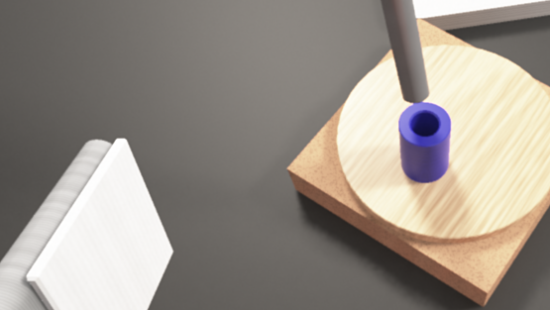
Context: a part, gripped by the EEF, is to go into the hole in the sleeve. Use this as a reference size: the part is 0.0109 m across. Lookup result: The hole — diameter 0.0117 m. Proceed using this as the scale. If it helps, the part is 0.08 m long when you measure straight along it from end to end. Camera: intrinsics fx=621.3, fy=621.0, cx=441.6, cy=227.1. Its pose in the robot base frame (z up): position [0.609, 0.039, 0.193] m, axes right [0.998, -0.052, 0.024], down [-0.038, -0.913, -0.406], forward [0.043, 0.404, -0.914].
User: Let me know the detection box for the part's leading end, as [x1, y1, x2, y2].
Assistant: [405, 90, 427, 103]

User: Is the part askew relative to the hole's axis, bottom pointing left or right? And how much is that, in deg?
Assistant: 9° right

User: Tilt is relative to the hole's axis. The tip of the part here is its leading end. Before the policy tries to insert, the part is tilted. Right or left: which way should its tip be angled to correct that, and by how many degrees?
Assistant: Left, 9 degrees

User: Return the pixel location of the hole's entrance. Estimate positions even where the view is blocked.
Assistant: (424, 123)

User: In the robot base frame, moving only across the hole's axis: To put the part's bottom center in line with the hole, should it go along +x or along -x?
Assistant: +x

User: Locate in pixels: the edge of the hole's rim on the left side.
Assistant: (410, 123)

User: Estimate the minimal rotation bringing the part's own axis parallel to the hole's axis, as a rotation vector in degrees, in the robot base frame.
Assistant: [18, 8, 0]

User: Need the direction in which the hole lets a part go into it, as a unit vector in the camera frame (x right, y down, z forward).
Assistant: [-0.02, 0.41, 0.91]

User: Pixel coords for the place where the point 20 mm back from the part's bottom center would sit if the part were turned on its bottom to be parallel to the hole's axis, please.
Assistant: (415, 63)

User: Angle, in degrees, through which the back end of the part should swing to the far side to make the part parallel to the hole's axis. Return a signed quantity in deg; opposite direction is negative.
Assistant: -18

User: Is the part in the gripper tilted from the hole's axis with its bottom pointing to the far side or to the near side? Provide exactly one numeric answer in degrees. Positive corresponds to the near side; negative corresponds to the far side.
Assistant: +18

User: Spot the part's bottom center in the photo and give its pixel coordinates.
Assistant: (416, 96)

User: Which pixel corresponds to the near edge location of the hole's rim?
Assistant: (425, 135)

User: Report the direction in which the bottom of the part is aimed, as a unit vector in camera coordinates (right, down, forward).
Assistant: [0.14, 0.66, 0.74]

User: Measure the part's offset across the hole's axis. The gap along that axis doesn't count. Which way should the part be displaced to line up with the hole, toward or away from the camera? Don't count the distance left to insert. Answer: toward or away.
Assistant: toward
